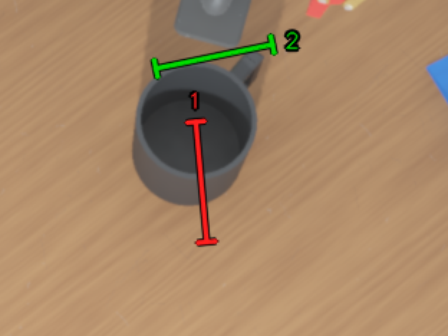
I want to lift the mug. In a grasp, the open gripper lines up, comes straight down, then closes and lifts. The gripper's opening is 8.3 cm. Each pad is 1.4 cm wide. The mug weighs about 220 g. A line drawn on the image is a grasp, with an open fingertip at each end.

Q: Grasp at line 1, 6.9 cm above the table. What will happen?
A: It's held firmly, and lifts cleanly.
